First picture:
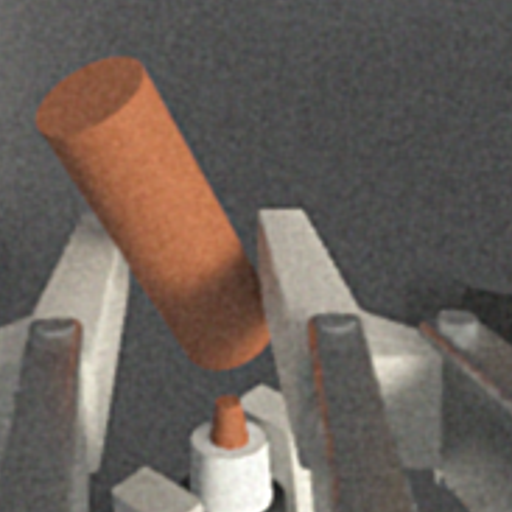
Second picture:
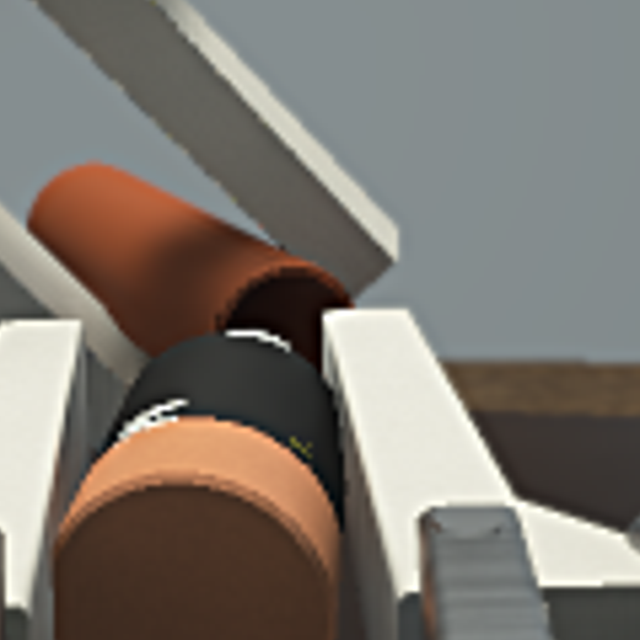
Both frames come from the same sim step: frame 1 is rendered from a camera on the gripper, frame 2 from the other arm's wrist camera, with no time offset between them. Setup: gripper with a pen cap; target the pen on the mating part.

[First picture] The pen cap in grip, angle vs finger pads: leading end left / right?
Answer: right
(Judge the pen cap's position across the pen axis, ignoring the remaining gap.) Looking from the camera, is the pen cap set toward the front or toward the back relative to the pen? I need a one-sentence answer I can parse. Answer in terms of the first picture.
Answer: It is set toward the back.
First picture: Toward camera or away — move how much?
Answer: 3 mm toward the camera.
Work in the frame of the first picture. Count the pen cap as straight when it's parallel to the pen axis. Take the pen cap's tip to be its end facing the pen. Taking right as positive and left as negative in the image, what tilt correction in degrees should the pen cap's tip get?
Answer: -21°
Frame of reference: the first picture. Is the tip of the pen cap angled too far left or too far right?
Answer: Too far right
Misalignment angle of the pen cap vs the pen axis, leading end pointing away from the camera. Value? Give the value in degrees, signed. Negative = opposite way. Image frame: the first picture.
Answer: 25
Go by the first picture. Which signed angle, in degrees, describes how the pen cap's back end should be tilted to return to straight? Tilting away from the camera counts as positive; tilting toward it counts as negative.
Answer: +25°
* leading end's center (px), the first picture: (229, 328)
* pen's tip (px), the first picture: (228, 401)
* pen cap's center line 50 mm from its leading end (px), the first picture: (111, 131)
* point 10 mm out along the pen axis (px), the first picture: (227, 351)
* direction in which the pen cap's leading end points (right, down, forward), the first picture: [0.42, 0.76, 0.49]
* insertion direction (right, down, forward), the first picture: [0.03, 0.99, 0.16]
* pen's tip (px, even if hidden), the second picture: (252, 373)
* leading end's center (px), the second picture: (285, 346)
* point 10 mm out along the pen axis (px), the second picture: (260, 342)
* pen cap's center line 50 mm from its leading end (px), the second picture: (110, 241)
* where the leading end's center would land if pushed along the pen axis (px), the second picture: (276, 388)
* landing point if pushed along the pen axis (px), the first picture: (230, 393)
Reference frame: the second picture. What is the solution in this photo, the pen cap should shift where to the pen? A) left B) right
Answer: A
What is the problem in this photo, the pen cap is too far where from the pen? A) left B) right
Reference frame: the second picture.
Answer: B
